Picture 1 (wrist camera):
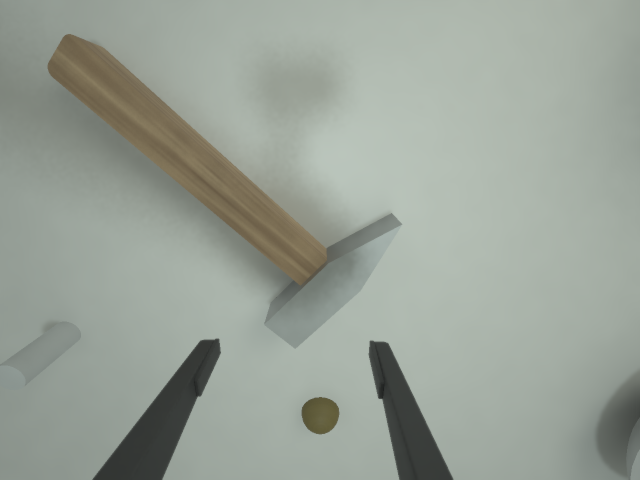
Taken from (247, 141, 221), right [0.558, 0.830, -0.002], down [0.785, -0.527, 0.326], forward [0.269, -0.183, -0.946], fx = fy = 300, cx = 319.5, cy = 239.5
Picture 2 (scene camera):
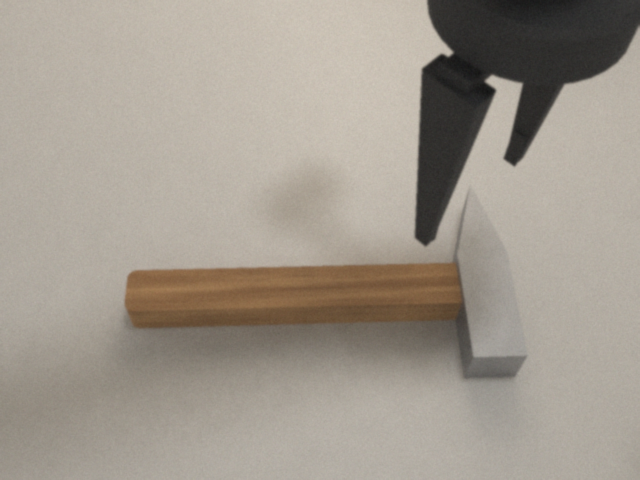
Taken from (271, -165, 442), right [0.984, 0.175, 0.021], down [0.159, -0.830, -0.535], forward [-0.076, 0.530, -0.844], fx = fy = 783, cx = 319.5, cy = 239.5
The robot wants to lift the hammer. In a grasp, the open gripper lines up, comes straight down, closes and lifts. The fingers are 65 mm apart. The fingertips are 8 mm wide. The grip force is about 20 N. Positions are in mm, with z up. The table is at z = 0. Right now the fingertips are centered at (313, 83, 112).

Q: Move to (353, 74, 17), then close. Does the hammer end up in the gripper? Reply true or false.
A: false
